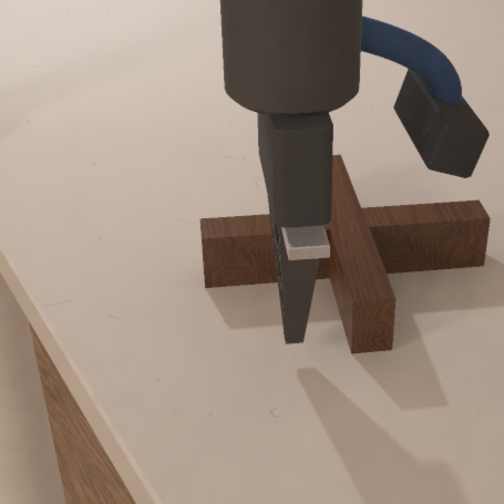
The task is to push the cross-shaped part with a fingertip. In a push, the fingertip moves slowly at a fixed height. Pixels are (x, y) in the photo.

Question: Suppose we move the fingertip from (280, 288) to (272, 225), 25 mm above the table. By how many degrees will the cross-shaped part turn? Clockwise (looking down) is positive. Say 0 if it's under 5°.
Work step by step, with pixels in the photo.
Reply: In the photo, it goes mostly up.
The center of mass is at (345, 243). Projected to the push's height, it's at (345, 230).
The push's line passes left of the center of mass.
Pushing up, left of the center of mass, turns it clockwise.
Answer: 18
